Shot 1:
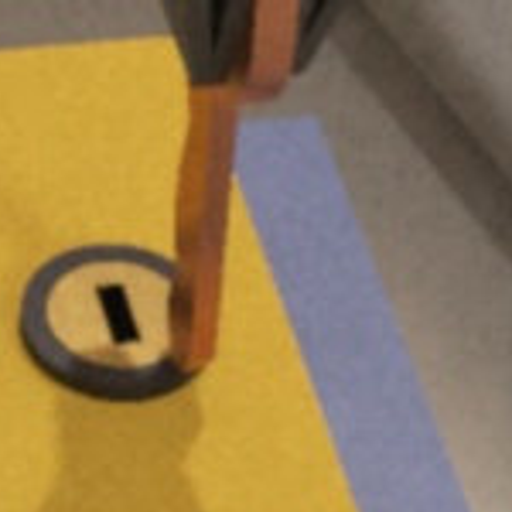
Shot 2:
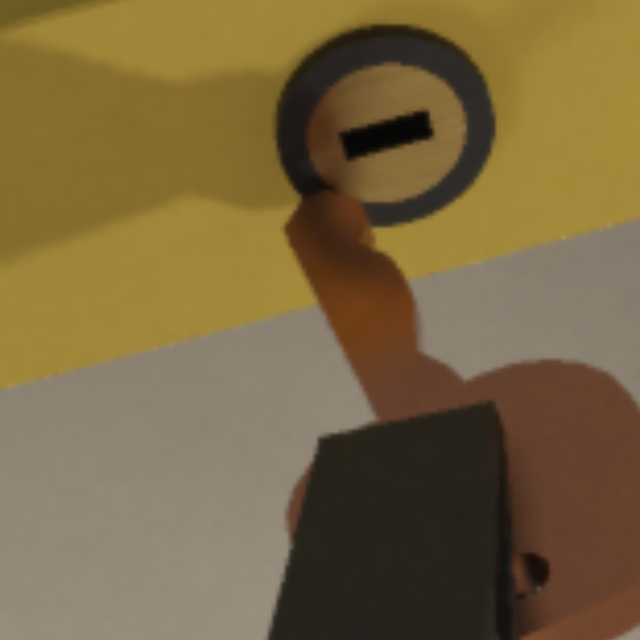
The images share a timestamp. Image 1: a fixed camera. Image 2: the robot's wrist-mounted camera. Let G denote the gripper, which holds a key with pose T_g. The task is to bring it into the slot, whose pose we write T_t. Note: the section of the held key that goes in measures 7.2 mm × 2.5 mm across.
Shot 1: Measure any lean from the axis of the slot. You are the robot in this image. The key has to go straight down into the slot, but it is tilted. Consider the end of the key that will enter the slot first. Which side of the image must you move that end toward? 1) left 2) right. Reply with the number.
1
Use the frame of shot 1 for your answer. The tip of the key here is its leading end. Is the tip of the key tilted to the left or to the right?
The tip is tilted to the right.
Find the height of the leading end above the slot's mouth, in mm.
0.3
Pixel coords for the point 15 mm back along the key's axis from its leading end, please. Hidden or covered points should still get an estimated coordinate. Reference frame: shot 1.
(199, 225)
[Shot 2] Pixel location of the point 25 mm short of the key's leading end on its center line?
(405, 368)
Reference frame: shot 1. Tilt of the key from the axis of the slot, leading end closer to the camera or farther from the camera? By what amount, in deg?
9° closer
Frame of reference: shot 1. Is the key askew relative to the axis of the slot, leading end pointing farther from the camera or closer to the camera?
Closer
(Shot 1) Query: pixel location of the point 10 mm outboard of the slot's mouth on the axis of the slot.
(129, 235)
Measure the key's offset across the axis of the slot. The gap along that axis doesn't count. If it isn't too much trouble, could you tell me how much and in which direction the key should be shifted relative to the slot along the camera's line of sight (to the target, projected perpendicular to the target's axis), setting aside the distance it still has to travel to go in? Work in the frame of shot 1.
5.0 mm away from the camera
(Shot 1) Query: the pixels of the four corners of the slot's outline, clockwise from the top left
(93, 286), (123, 282), (143, 342), (112, 345)
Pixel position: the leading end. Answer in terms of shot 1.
(187, 363)
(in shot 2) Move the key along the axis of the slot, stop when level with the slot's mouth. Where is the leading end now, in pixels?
(317, 204)
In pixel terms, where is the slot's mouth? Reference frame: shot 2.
(386, 134)
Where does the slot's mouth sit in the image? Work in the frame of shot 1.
(118, 314)
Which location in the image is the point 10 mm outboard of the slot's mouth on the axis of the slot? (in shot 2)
(403, 200)
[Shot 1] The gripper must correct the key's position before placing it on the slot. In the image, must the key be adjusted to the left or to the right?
To the left
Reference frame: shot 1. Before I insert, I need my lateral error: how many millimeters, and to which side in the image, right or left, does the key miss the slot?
7.0 mm, right
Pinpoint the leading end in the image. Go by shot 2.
(317, 206)
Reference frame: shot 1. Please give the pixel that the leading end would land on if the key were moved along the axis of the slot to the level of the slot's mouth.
(187, 365)
